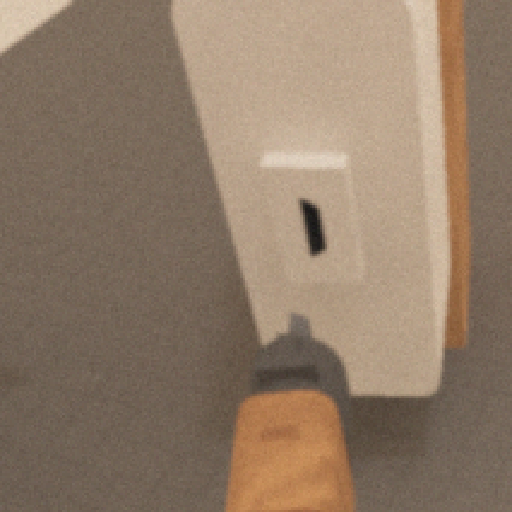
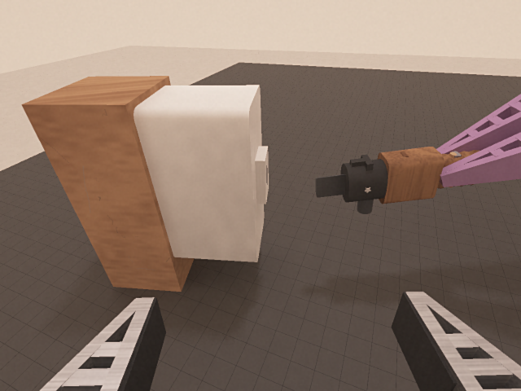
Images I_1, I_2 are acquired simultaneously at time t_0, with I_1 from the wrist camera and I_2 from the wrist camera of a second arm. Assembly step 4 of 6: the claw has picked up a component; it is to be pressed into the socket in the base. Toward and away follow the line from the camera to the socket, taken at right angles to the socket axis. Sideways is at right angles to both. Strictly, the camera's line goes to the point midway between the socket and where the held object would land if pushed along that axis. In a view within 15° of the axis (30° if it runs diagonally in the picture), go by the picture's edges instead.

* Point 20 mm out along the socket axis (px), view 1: [296, 300]
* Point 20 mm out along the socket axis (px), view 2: [311, 176]
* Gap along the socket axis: 22.4 mm
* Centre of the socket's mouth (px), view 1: [314, 228]

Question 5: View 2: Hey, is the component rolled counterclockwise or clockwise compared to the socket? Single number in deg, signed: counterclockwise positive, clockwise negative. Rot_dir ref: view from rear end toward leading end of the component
1
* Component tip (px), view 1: [305, 339]

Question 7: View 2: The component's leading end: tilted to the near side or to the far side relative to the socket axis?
Near side

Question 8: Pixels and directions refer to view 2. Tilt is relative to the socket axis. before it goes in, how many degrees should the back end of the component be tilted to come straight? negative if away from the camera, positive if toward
+4°
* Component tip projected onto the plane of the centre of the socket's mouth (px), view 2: [267, 185]
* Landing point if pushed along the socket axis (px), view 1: [323, 257]
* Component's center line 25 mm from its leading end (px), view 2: [371, 180]

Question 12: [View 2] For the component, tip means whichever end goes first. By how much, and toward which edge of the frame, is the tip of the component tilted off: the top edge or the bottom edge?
9° toward the bottom edge

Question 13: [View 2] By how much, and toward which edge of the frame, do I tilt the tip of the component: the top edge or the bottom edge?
9° toward the top edge

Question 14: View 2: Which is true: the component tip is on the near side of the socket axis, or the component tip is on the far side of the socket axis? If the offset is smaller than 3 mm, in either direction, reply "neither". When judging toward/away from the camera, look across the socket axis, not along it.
Far side
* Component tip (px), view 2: [316, 186]
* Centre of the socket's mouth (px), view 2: [267, 175]
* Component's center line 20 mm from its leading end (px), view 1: [301, 415]
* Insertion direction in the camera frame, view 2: [-0.99, -0.04, 0.11]

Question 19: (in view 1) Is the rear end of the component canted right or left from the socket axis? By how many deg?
5° right

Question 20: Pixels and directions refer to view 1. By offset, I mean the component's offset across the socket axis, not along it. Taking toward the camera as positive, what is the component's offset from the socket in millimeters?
-5.1 mm

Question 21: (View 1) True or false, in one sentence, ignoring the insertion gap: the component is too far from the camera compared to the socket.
True, it is too far from the camera.
